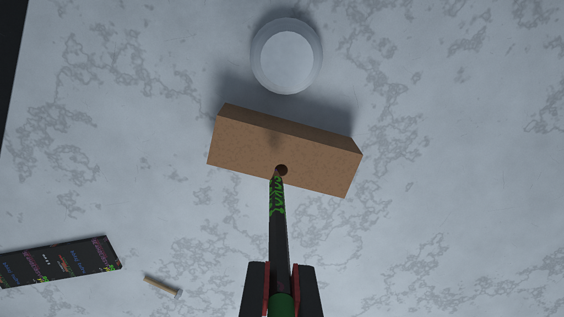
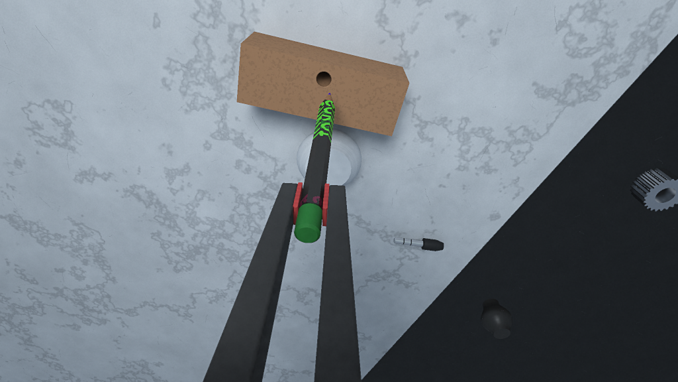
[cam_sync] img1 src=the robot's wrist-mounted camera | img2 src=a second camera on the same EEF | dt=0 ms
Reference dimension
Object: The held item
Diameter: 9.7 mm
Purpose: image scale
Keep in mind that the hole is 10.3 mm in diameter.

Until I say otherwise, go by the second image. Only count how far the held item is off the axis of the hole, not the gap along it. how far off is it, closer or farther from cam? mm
farther, 4.9 mm
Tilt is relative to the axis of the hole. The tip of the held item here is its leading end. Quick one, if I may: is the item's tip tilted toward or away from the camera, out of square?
Toward
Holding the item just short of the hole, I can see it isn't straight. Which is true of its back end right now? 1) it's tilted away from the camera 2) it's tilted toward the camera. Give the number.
1
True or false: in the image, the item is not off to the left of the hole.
True
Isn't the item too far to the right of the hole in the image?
Yes
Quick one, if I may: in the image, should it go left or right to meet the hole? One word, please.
left
